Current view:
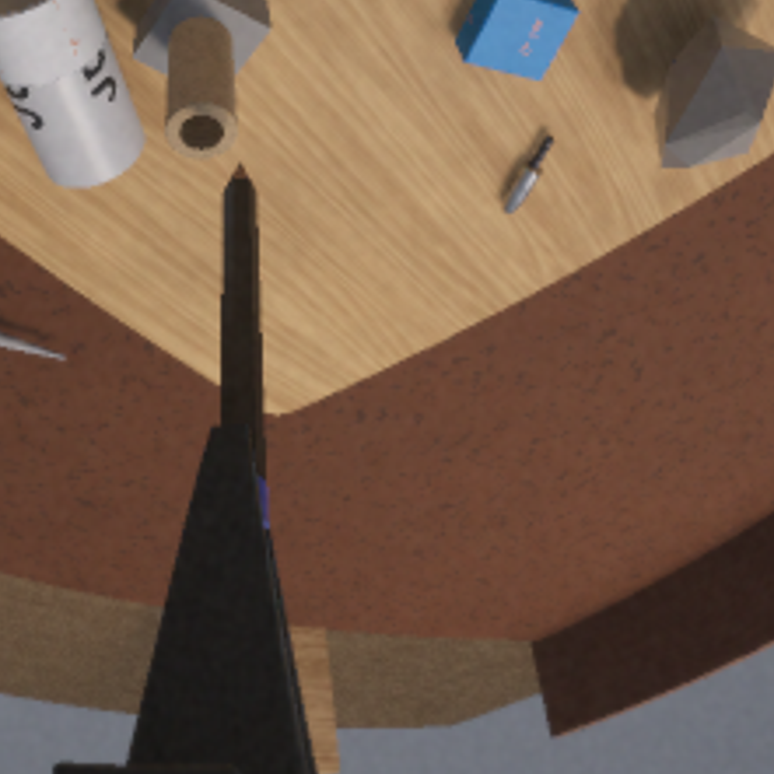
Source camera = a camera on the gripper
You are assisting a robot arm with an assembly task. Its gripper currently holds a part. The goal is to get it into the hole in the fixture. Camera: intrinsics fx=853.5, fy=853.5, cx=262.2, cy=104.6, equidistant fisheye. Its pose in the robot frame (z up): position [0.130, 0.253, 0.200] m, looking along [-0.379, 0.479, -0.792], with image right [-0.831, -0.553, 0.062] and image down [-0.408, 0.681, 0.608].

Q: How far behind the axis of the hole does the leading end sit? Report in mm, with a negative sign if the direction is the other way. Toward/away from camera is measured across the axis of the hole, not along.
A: 2.7

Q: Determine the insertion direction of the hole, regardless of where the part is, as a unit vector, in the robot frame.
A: [0.00, 0.00, -1.00]

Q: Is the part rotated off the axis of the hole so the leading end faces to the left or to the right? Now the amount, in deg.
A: 2° right

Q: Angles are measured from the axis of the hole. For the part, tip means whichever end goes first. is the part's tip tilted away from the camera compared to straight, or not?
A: yes

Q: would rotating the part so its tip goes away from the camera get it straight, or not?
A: no

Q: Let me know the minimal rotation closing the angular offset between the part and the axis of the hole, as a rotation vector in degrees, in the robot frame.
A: [-3, -4, 0]

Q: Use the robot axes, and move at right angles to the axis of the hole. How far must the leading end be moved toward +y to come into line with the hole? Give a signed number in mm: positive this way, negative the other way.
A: 2.7

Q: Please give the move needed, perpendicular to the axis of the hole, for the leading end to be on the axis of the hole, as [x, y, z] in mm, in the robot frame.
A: [9.0, 2.7, 0.0]

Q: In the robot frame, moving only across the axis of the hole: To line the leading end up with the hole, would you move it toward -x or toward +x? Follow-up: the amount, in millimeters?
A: 9.0 mm +x

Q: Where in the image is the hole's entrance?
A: [201, 132]

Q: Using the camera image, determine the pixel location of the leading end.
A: [240, 164]

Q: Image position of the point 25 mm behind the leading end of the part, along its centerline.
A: [240, 234]

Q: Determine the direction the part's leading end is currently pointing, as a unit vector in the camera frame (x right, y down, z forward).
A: [-0.02, -0.54, 0.84]

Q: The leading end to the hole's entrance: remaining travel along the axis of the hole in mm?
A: 8.9 mm

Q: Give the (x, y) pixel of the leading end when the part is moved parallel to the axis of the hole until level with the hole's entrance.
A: [238, 140]

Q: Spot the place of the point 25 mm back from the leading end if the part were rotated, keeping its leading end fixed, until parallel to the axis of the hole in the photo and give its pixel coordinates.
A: [245, 240]

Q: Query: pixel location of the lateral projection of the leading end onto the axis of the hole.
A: [201, 156]
